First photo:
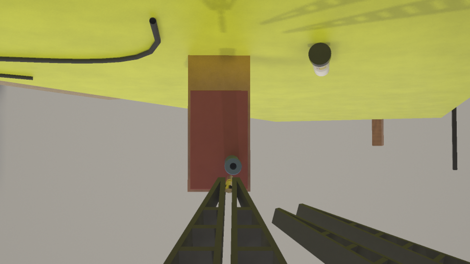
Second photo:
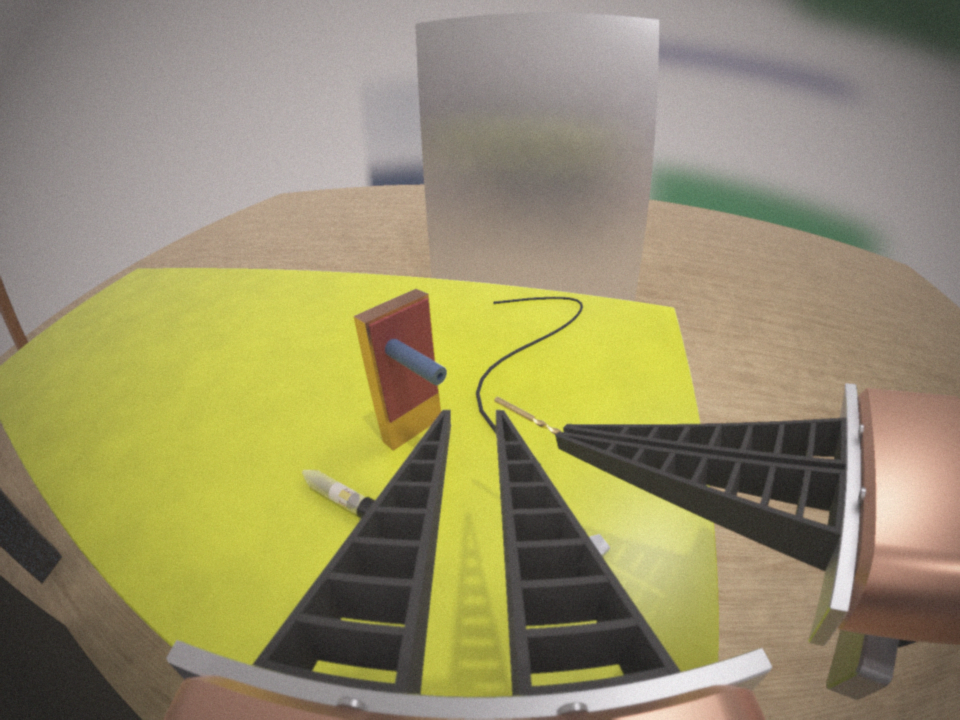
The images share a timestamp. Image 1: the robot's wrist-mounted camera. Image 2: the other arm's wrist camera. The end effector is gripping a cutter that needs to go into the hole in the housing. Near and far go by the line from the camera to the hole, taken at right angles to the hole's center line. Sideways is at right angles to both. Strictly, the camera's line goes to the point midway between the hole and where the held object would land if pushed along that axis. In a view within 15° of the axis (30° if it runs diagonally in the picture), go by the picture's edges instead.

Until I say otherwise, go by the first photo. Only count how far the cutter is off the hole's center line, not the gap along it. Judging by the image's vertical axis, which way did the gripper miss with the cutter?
Down

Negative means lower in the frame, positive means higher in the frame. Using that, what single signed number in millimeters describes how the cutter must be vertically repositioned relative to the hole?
+4.1 mm

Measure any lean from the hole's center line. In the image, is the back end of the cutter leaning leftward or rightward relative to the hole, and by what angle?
Leftward, 2°

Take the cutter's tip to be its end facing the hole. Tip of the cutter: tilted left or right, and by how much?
Right by 2°

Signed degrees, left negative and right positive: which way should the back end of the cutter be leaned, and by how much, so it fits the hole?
+2°

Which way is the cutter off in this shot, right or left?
It's off to the left.
